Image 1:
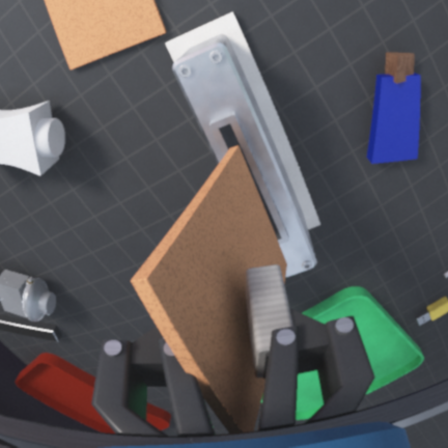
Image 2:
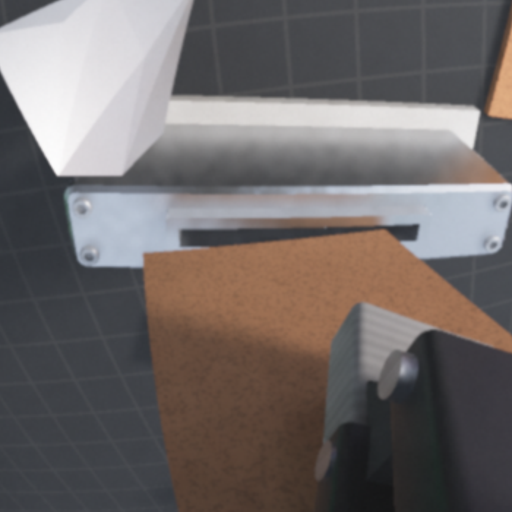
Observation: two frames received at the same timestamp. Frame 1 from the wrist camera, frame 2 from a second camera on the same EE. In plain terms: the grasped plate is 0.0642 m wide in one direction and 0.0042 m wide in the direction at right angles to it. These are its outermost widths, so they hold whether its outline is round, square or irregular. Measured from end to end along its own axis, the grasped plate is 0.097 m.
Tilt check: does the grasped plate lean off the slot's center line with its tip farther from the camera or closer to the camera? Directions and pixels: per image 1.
Farther

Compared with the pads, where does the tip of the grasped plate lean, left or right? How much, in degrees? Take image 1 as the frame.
Right, 16°

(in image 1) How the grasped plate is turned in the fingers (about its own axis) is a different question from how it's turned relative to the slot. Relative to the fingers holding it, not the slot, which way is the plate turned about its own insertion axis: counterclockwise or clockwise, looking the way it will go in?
Counterclockwise

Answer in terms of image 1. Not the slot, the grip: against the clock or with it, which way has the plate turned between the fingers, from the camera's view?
against

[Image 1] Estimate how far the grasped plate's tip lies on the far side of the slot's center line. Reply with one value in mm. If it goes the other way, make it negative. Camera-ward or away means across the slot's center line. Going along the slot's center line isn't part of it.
8.8

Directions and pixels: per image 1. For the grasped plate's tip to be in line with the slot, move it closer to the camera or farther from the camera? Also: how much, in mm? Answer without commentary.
Closer, 8.8 mm

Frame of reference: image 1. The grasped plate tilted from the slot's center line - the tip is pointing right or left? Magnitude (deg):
Right, 10°
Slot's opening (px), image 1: [252, 187]
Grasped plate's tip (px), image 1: [260, 209]
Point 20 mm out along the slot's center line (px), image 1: [254, 210]
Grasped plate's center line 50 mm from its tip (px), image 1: [239, 273]
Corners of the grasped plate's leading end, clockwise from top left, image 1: [229, 148], [238, 145], [287, 264], [279, 266]
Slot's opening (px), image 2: [302, 236]
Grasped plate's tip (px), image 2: [270, 249]
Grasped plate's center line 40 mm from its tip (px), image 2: [323, 335]
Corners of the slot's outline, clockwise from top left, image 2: [177, 228], [420, 223], [417, 240], [179, 247]
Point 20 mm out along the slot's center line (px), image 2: [315, 281]
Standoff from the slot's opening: 5.6 mm
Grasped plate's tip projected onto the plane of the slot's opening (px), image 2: [268, 237]
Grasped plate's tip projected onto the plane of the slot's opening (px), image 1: [259, 203]

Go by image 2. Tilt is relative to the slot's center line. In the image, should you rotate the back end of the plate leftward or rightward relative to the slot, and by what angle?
Leftward, 10°

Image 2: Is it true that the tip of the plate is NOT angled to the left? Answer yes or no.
no

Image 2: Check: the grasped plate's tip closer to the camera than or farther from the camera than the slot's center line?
Closer
